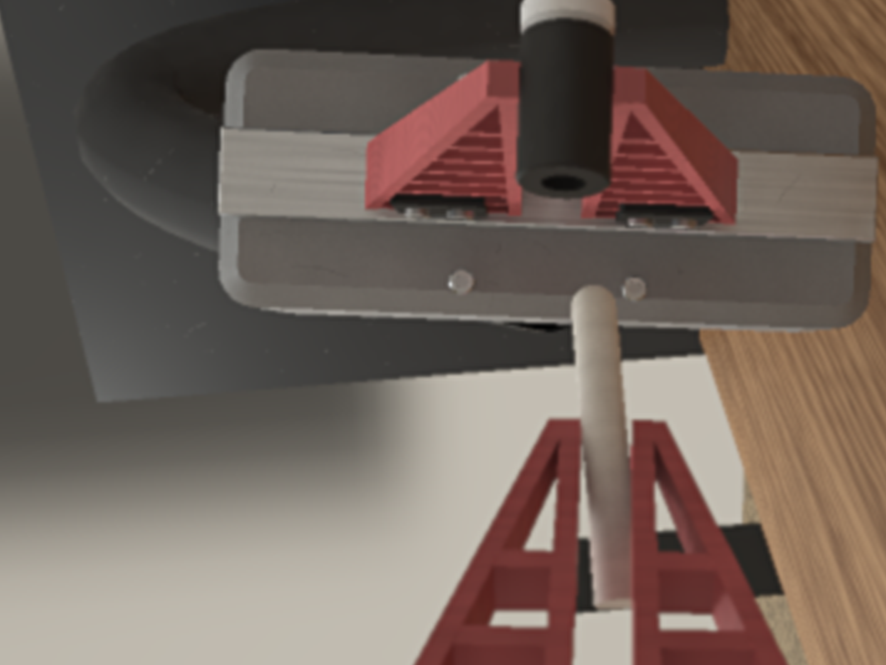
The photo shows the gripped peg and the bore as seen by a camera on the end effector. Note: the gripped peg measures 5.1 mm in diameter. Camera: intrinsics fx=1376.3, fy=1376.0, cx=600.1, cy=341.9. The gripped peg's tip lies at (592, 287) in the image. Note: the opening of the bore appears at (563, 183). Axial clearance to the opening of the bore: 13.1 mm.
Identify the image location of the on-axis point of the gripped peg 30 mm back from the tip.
(613, 539)
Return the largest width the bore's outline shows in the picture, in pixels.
46 px
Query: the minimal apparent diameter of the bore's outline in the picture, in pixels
17 px
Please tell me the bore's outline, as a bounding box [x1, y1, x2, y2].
[540, 175, 586, 191]
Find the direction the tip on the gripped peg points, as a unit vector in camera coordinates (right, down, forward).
[-0.08, -0.92, 0.38]
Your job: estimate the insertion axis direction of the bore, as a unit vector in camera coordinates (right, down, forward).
[0.02, -0.97, 0.25]
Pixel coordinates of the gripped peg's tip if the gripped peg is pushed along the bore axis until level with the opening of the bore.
(594, 181)
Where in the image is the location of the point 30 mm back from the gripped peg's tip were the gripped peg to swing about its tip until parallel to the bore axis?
(586, 546)
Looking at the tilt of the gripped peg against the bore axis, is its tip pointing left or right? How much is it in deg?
left, 5.4°
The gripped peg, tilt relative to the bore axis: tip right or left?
left
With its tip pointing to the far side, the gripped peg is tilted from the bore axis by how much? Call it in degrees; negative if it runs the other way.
8.0
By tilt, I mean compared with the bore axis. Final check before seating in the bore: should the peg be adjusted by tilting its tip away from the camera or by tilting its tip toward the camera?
It should be adjusted by tilting its tip 8.0° toward the camera.
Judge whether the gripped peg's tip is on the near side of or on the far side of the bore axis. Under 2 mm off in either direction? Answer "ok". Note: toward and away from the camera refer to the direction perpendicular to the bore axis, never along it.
ok
